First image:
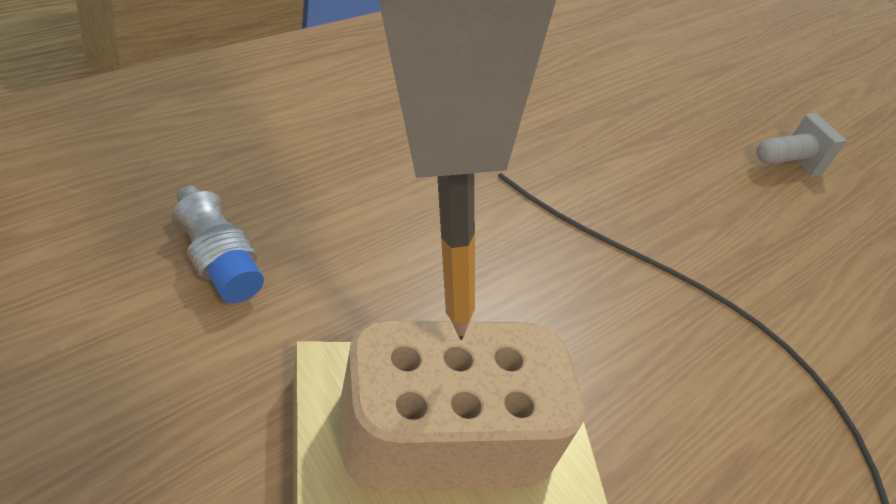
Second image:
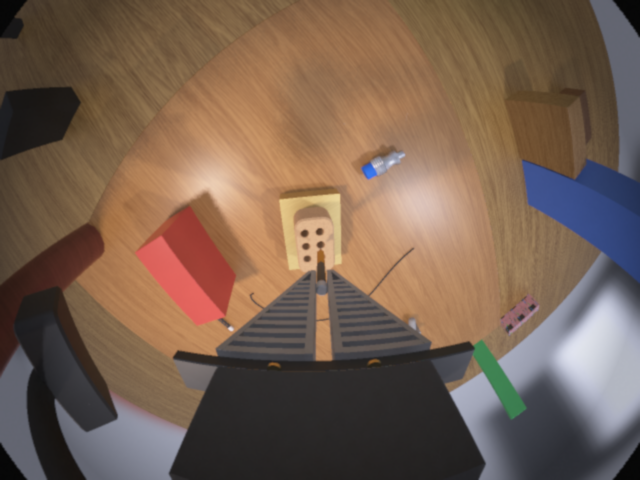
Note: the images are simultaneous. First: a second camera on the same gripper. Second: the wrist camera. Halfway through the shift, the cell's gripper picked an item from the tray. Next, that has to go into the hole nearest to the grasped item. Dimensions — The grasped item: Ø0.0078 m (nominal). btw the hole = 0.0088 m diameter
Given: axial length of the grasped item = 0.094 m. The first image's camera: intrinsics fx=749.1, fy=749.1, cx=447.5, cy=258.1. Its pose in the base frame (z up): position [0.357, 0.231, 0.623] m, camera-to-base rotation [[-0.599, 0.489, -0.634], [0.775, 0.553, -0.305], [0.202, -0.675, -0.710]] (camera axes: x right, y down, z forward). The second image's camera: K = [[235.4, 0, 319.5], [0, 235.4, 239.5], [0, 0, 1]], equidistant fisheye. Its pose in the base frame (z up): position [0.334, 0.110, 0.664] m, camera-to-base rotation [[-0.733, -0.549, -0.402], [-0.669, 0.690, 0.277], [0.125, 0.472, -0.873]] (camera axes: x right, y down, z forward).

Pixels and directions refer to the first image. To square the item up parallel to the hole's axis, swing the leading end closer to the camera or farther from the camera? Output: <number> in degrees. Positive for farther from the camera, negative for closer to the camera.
-11
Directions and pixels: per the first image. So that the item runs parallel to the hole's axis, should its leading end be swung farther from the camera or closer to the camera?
Closer
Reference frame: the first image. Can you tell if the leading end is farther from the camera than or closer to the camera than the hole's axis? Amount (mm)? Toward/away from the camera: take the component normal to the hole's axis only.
Closer, 2.3 mm
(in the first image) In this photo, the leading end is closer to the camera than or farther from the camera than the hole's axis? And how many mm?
Closer, 2.3 mm
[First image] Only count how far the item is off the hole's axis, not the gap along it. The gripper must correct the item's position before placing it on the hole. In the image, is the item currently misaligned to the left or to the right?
To the left
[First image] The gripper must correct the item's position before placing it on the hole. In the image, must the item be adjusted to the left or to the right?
To the right
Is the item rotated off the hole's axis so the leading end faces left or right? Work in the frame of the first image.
Right
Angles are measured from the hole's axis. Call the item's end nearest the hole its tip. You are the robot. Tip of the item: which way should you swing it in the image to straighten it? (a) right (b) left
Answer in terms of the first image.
b
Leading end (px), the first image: (461, 339)
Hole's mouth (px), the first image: (458, 357)
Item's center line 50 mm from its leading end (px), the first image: (457, 228)
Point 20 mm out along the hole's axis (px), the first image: (474, 315)
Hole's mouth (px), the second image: (320, 245)
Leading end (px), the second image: (320, 249)
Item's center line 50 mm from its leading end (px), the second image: (321, 266)
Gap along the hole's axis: 11.4 mm
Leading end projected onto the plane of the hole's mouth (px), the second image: (319, 243)
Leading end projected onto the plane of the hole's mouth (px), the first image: (452, 362)
